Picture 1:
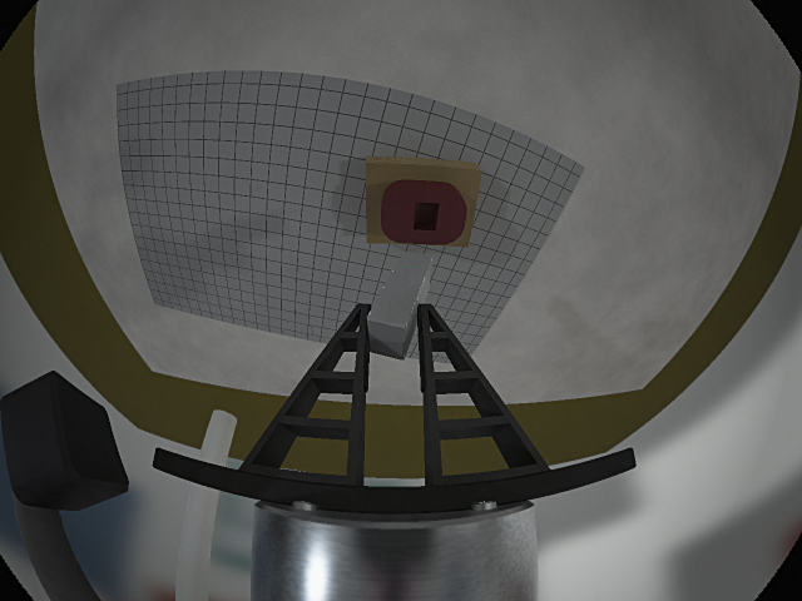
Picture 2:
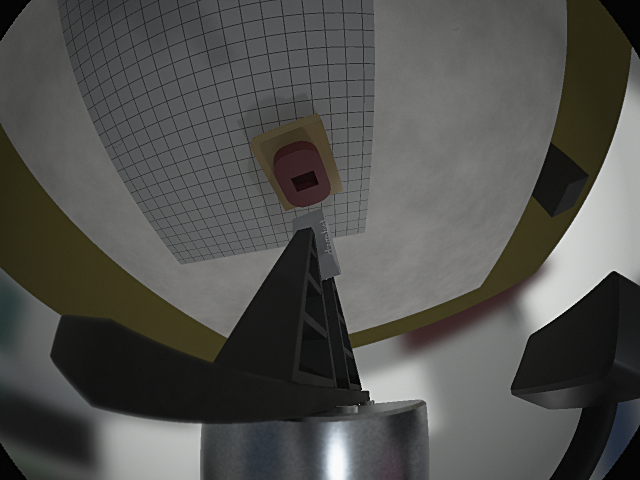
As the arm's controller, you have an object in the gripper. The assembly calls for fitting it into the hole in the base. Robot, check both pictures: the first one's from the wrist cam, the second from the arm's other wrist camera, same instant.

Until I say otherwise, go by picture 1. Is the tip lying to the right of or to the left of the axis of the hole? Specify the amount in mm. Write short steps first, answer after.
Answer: Tip at (416, 270), hole at (426, 216)
Gap along the axis ≈ 46.2 mm
Pushed straight in, it lands at (411, 216)
Its miss has a component of 14.9 px left
Scale that way ≈ 2.0 px/mm
Offset = 14.9 / 2.0 = 7.4 mm
Answer: left, 7.4 mm

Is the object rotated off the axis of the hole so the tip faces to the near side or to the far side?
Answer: far side

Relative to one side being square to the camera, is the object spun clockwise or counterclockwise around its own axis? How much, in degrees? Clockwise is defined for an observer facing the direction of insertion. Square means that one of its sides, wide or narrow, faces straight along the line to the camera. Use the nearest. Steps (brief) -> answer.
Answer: Across its tip, its midline runs from (404, 267) to (429, 272)
Square to the camera, that would run from (404, 264) to (429, 275)
So it's rolled about 16° counterclockwise
Answer: counterclockwise, 16°

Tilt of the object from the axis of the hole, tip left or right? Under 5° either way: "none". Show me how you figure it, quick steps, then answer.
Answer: Tip at (416, 270)
30 mm back along its center line: (392, 325)
If it were straight, that would be at (422, 330)
The difference has a component of 29.1 px left
At about 3.41 px/mm, that's 29.1 / 3.41 = 8.5 mm
Its back end leans asin(8.5 / 30) = 16° that way, so its tip points right
Answer: right

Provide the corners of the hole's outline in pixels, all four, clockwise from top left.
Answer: (415, 202), (439, 203), (435, 230), (413, 229)

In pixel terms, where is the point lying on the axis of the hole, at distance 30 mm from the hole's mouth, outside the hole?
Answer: (432, 247)

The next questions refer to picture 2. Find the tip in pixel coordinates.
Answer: (311, 222)

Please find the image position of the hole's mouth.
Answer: (305, 181)

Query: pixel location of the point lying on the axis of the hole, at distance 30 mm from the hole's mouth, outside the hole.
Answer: (311, 211)

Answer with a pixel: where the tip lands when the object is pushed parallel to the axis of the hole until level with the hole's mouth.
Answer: (300, 172)

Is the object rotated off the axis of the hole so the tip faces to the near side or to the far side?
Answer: far side
